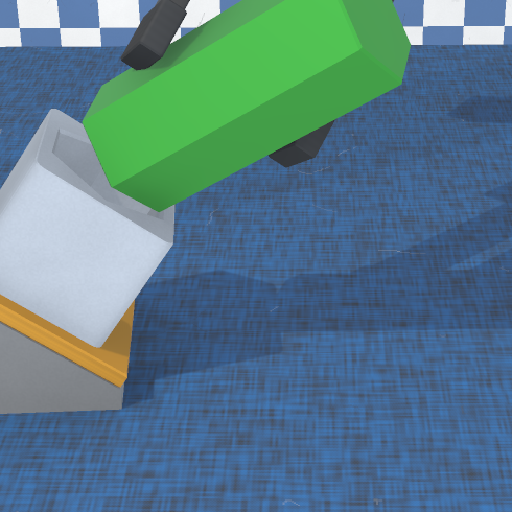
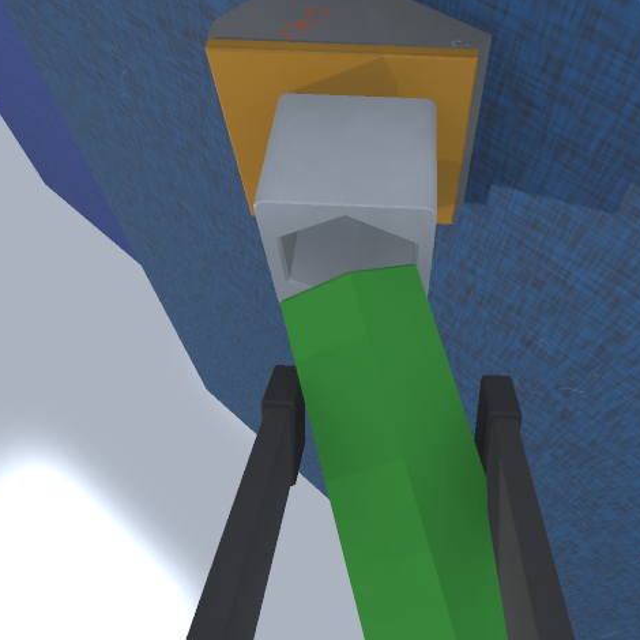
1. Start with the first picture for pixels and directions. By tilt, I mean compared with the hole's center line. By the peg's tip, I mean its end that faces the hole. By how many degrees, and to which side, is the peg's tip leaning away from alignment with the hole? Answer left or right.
22.1 degrees, left
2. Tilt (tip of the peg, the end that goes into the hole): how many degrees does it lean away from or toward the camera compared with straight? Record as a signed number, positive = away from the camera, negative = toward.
16.5°
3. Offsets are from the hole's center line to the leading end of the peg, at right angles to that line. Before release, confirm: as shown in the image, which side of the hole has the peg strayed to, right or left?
Right
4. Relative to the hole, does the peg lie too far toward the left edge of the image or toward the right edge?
It lies too far toward the right edge.
